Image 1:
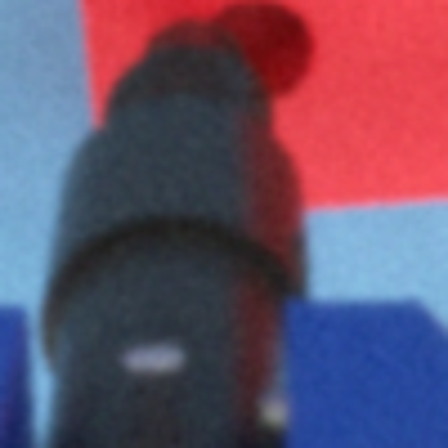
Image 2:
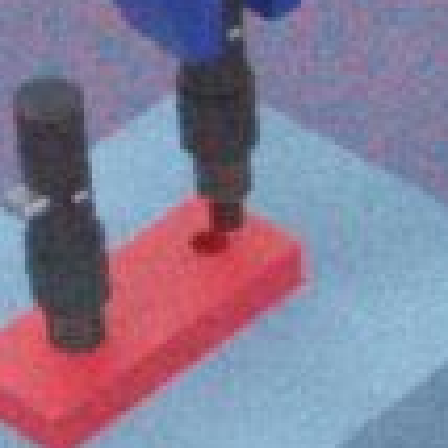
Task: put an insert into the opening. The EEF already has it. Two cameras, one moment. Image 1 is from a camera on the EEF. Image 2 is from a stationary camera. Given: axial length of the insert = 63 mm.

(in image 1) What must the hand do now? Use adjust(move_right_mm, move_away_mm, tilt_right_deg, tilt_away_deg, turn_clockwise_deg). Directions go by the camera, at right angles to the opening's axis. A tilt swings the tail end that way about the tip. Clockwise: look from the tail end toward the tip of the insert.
adjust(4.4, 0.3, 1, -3, 0)
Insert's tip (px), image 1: [193, 63]
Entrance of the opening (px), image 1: [258, 51]
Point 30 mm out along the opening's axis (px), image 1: [265, 263]
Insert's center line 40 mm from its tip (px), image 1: [168, 405]
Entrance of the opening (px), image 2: [209, 242]
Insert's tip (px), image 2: [227, 222]
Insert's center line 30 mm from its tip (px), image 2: [215, 91]
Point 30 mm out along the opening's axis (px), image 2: [199, 116]
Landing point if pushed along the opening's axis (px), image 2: [228, 232]
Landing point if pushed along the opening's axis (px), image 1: [193, 47]
